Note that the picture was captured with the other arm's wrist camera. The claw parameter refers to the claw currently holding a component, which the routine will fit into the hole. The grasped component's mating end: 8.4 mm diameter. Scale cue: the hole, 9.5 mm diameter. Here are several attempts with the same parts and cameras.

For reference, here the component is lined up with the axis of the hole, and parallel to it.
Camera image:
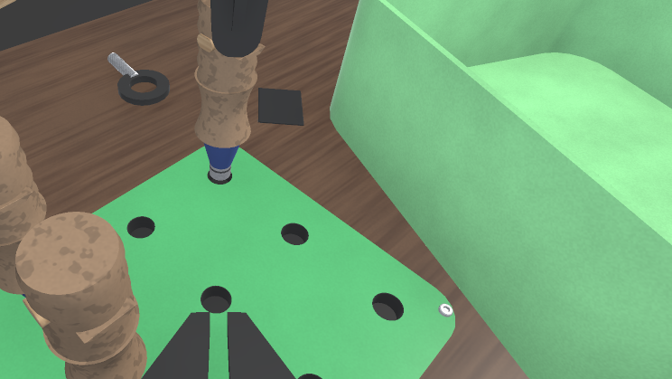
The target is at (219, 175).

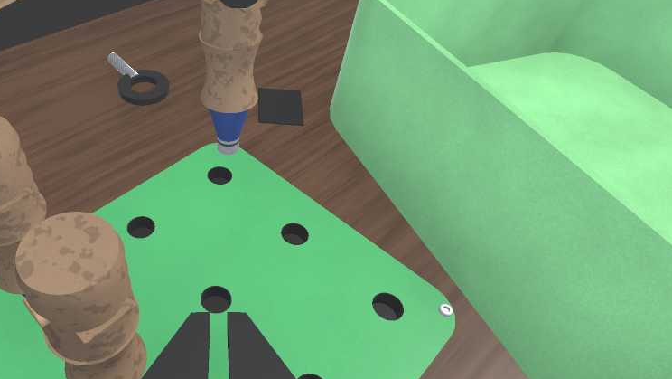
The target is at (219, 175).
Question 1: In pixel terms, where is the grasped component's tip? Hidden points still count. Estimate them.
(228, 148)

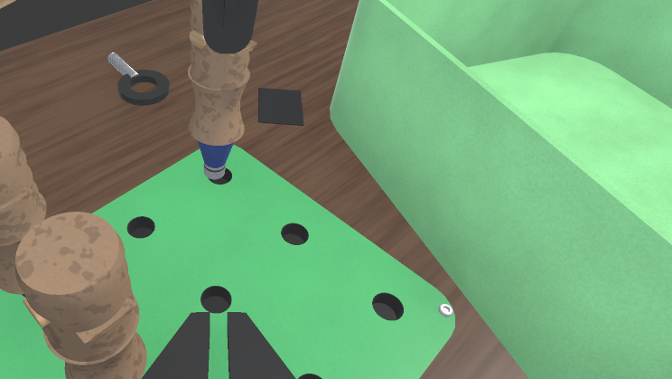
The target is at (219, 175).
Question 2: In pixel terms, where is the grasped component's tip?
(214, 172)

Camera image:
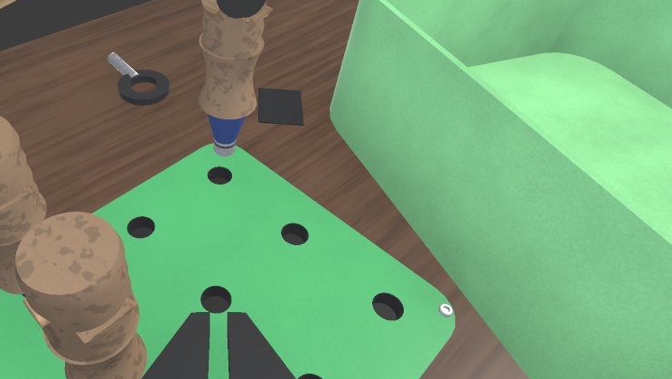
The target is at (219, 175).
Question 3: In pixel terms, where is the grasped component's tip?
(224, 149)

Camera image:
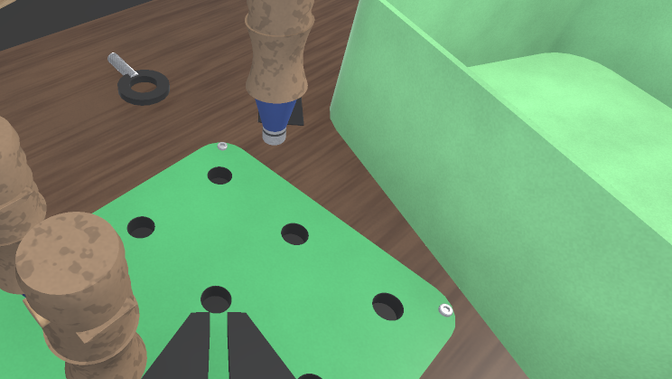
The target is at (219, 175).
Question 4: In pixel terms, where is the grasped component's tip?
(274, 137)

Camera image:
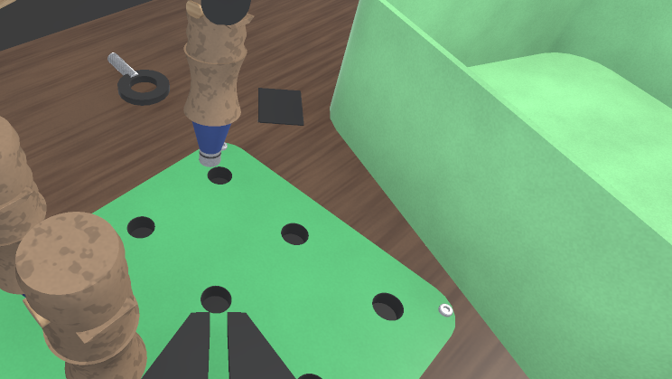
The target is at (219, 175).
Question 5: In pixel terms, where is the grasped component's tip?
(209, 160)

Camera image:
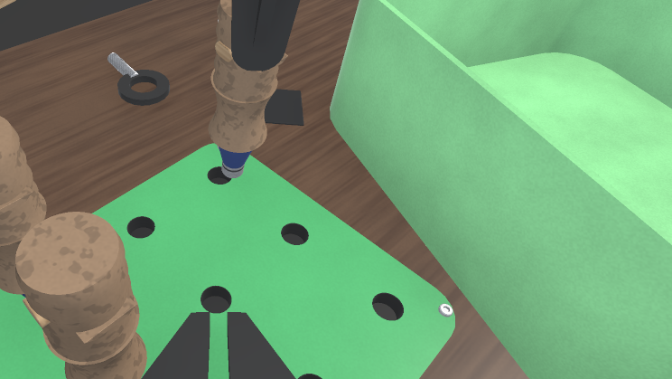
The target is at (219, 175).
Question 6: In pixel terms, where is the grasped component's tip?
(232, 170)
